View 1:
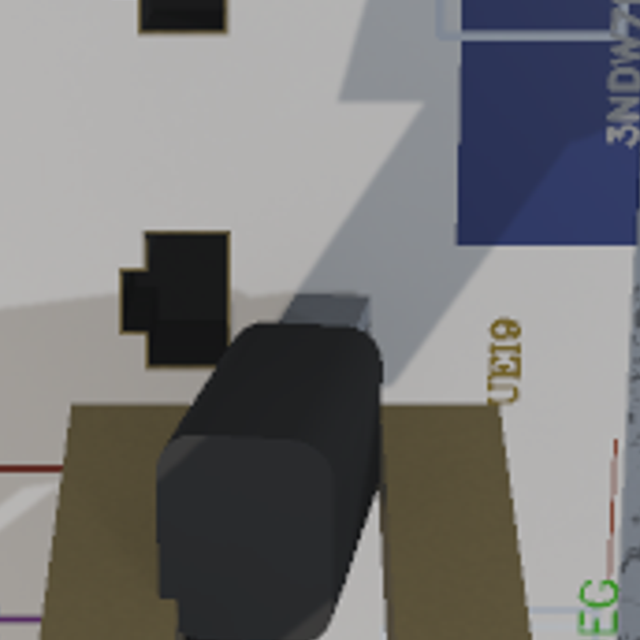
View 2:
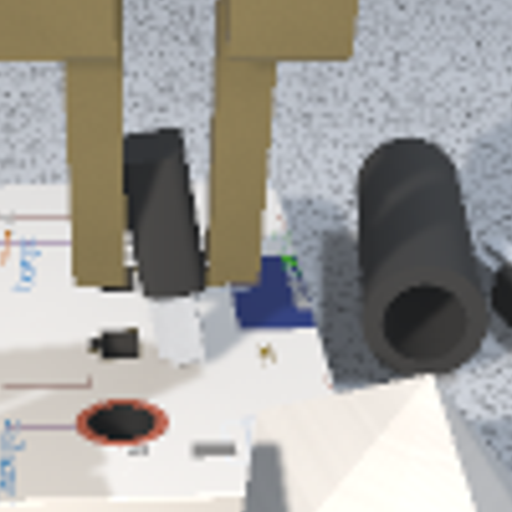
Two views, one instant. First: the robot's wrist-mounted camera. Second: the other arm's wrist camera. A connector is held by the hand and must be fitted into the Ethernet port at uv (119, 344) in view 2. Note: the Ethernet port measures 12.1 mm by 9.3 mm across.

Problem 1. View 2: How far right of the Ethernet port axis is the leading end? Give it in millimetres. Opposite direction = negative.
+13

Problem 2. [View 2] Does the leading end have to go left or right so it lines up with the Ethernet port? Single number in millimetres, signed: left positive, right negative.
+13

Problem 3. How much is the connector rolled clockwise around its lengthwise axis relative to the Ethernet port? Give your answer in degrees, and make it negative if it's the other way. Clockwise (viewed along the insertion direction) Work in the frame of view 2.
0

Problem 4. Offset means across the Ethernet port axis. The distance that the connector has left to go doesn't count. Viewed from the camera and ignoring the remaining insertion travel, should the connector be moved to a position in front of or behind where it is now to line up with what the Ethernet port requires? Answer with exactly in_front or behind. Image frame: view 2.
behind

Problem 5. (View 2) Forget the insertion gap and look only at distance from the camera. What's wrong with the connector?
Too close to the camera.

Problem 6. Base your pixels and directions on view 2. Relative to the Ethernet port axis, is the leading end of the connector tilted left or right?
Right

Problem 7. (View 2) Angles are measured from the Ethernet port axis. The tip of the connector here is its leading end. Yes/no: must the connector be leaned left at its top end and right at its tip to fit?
no

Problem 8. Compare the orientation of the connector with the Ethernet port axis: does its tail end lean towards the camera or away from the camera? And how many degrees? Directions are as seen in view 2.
1 degree towards
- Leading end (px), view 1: [333, 356]
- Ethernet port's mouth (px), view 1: [187, 301]
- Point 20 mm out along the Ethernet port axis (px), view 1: [175, 369]
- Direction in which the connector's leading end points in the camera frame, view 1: [0.17, -0.28, 0.95]
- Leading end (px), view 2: [187, 349]
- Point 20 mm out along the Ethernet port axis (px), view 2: [118, 250]
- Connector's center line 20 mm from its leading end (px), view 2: [170, 256]
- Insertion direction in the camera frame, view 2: [-0.03, 0.88, 0.47]
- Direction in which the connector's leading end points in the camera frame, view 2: [0.14, 0.86, 0.49]
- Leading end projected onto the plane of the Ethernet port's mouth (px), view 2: [187, 354]
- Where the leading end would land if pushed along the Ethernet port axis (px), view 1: [333, 353]

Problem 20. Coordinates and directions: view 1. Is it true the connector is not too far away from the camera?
No

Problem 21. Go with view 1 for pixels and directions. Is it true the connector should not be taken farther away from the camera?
Yes

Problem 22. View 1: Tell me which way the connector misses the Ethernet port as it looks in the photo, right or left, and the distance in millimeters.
Right, 13 millimeters

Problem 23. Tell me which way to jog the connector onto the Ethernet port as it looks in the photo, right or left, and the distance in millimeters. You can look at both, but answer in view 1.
Left, 13 millimeters
